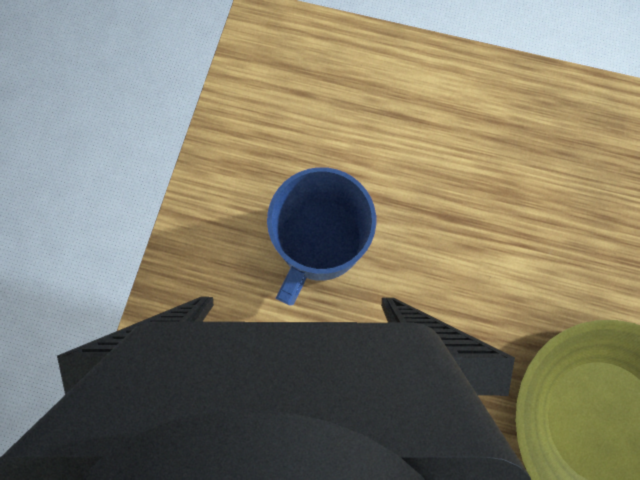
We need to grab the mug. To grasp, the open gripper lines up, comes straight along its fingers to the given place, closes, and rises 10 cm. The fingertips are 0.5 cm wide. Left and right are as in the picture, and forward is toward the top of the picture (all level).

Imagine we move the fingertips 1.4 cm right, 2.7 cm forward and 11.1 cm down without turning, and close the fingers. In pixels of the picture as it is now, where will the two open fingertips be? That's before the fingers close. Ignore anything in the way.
(272, 268) and (372, 268)

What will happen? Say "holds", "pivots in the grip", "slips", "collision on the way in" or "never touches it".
holds

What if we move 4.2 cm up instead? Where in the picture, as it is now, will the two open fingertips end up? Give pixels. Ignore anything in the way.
(179, 300) and (401, 301)

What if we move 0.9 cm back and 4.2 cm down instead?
(233, 316) and (368, 317)
